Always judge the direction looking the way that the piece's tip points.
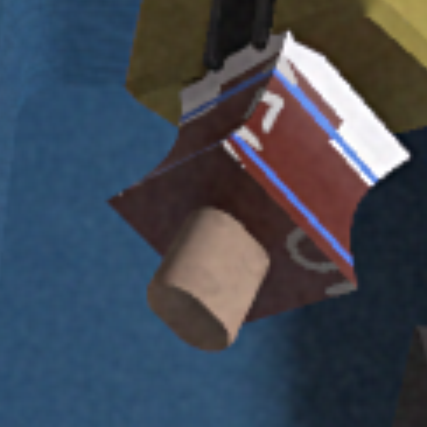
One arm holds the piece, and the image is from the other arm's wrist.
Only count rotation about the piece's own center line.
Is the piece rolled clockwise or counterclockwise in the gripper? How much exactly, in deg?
Clockwise, 9°

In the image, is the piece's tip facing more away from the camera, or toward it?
Toward
